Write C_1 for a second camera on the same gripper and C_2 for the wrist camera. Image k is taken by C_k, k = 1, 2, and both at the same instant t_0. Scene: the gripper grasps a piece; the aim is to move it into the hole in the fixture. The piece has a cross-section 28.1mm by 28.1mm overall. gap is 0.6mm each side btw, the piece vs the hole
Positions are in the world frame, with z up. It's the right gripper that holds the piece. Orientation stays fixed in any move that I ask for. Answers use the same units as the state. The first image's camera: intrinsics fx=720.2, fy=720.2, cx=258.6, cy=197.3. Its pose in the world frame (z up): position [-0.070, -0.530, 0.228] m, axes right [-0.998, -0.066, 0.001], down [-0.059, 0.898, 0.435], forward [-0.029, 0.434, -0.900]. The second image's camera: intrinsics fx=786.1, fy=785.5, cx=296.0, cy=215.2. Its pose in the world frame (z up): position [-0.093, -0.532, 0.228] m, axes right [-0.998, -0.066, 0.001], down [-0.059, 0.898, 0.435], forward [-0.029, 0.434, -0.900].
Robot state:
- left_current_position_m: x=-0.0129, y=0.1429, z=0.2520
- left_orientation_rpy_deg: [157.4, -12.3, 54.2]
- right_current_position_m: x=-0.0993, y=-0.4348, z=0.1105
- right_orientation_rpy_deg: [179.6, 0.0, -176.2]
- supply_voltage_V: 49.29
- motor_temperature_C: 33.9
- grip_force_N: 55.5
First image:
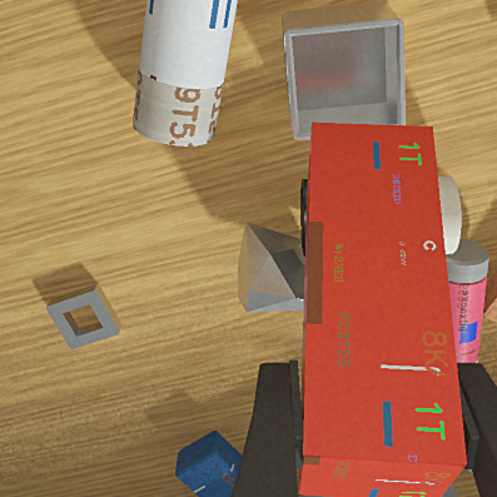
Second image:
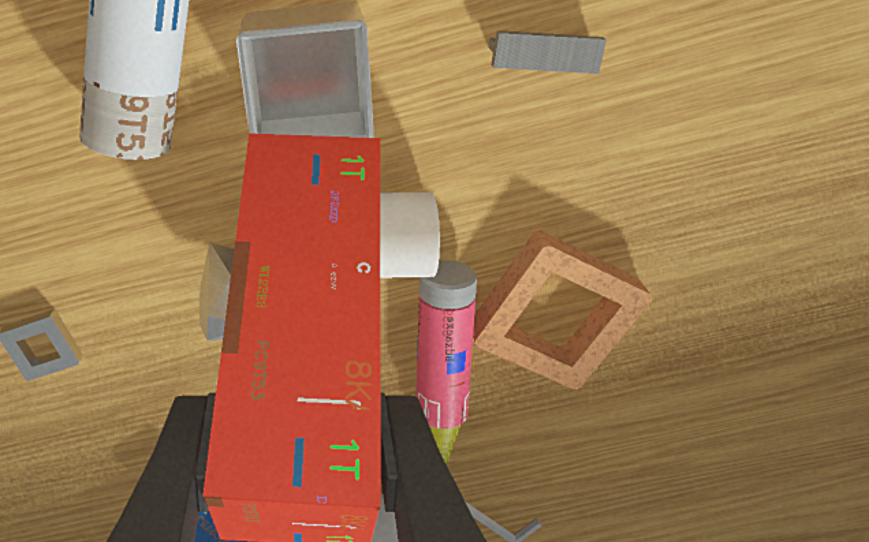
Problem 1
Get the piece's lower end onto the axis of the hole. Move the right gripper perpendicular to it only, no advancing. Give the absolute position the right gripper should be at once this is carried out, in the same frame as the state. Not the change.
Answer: x=-0.0975, y=-0.4438, z=0.1105
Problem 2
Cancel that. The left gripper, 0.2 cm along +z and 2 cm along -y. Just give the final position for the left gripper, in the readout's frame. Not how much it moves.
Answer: x=-0.0129, y=0.1229, z=0.2540
